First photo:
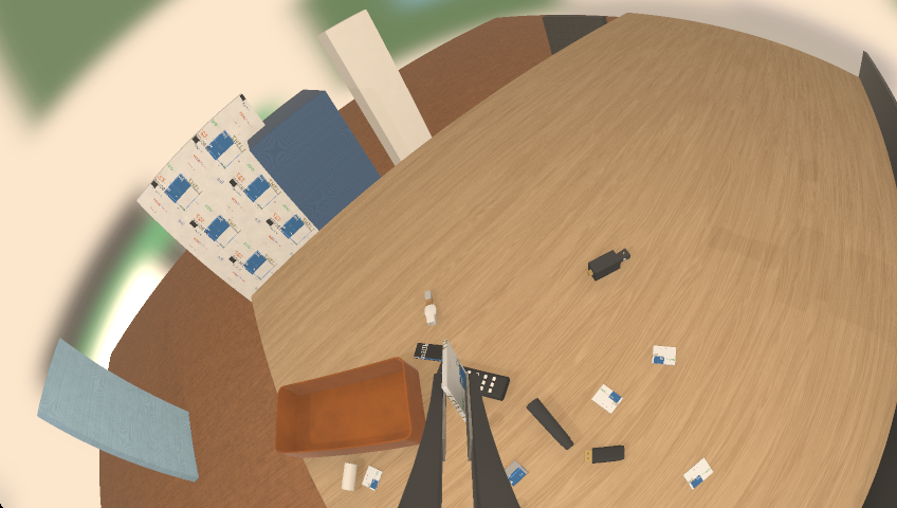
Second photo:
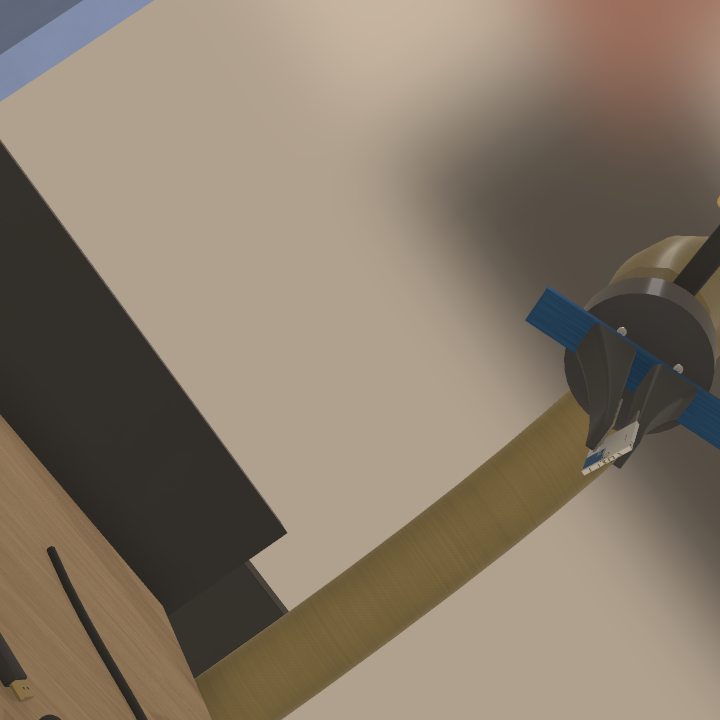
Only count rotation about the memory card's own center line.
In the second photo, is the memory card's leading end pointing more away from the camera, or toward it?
toward
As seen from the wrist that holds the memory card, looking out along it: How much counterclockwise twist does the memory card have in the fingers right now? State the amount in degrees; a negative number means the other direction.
23.8
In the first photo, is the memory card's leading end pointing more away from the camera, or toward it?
away
